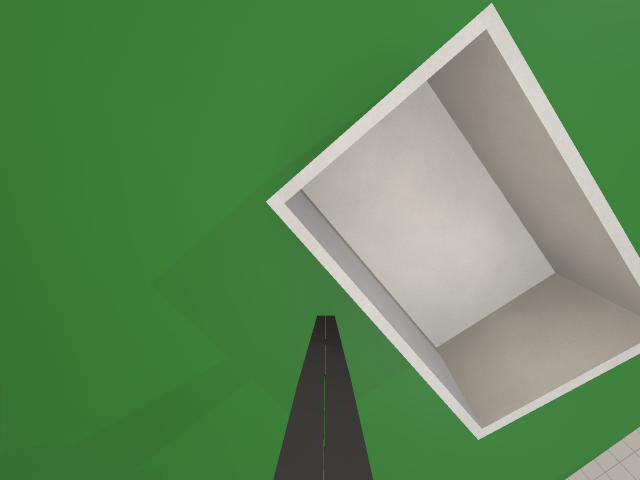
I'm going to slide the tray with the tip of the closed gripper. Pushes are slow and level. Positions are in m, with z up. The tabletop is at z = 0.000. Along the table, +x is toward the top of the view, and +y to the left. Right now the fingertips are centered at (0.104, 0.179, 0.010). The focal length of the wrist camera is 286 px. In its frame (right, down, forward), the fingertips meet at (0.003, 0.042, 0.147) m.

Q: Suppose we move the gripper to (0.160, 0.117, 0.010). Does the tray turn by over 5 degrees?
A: No
